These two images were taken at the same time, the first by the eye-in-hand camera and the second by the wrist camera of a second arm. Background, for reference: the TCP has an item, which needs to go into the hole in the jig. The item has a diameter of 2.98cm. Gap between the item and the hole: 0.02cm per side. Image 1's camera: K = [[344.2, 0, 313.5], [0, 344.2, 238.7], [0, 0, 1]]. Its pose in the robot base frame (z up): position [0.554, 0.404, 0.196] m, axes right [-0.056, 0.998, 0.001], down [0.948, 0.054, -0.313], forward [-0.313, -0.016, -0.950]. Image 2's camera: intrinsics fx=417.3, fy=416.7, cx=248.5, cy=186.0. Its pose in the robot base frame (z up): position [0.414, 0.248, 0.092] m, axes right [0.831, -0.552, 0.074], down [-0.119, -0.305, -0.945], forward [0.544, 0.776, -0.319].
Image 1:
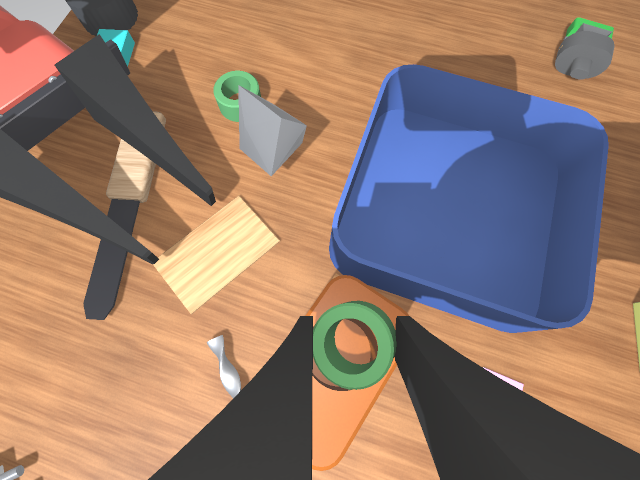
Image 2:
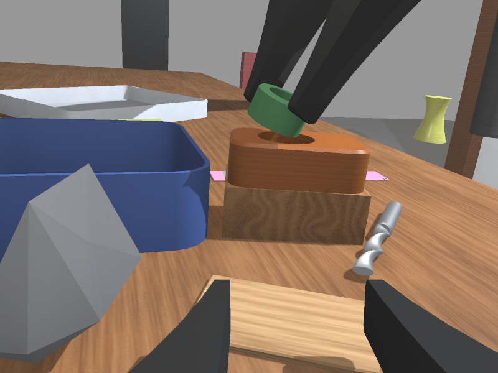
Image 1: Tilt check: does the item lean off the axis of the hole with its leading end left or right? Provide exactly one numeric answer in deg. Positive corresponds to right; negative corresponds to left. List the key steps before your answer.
Leading end at (358, 338)
10 mm back along its center line: (353, 343)
If it were straight, that would be at (361, 337)
The difference has a component of 8.3 px left
At about 2.73 px/mm, that's 8.3 / 2.73 = 3.0 mm
Its tail end leans asin(3.0 / 10) = 17° that way, so its leading end points right
So: 17
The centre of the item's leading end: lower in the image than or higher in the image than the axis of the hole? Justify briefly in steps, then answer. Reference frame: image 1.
Leading end at (358, 338), hole at (341, 351)
Gap along the axis ≈ 6.8 mm
Pushed straight in, it lands at (356, 339)
Its miss has a component of 11.5 px toward the top of the picture
Scale that way ≈ 2.55 px/mm
Offset = 11.5 / 2.55 = 4.5 mm
So: Higher
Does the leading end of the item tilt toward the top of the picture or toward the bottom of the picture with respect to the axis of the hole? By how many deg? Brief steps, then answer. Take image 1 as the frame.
Leading end at (358, 338)
10 mm back along its center line: (353, 343)
If it were straight, that would be at (361, 337)
The difference has a component of 5.4 px toward the bottom of the picture
At about 2.85 px/mm, that's 5.4 / 2.85 = 1.9 mm
Its tail end leans asin(1.9 / 10) = 11° that way, so its leading end points toward the top of the picture
So: 11° up
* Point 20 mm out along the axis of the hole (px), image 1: (345, 350)
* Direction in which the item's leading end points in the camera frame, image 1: [0.30, 0.11, 0.95]
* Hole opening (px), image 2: (286, 137)
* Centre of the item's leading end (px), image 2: (273, 122)
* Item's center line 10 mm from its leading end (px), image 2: (281, 105)
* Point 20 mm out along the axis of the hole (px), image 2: (290, 99)
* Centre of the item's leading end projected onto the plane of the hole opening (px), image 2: (272, 135)
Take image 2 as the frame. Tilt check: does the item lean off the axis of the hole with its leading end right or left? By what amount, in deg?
20° left
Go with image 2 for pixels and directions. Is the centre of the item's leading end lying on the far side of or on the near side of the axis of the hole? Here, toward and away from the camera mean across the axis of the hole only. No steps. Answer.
Far side
